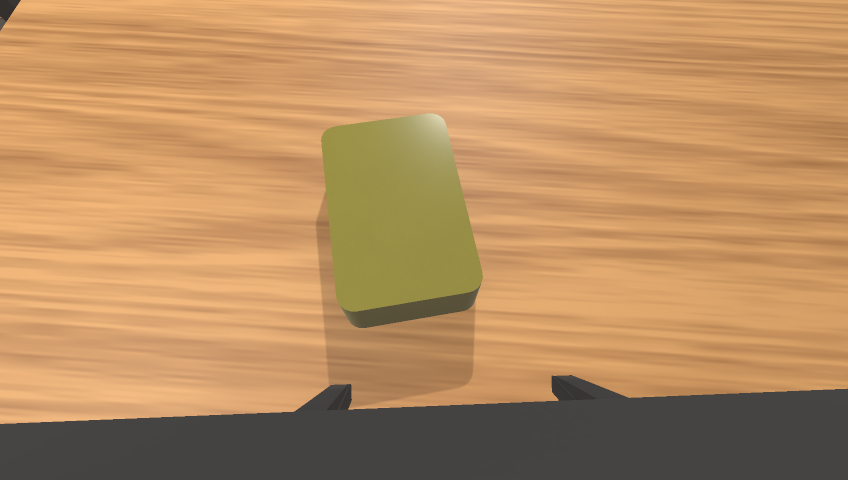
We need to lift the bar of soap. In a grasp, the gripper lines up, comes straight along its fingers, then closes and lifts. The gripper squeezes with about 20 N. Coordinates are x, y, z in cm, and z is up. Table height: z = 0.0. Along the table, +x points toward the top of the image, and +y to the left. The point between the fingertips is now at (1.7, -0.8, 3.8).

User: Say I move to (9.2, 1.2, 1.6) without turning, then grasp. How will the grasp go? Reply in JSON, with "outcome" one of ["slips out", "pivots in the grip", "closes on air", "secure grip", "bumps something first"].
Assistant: {"outcome": "secure grip"}

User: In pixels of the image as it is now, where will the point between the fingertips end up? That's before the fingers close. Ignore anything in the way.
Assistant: (398, 216)

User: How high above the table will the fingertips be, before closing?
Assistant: 1.6 cm
